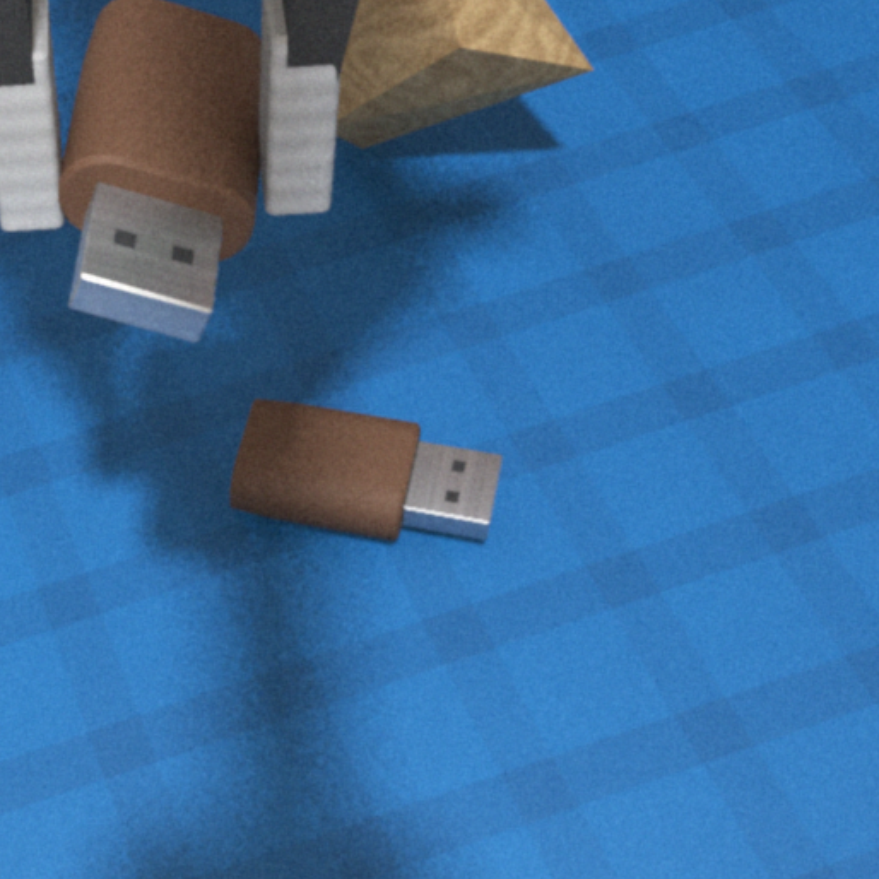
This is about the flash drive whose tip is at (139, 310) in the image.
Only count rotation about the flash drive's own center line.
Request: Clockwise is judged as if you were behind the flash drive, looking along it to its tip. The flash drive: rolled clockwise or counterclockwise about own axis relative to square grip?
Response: Counterclockwise
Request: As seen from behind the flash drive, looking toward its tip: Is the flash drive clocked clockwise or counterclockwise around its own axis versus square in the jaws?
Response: Counterclockwise
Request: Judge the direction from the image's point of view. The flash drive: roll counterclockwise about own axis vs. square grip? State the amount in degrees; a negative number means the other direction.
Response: -18
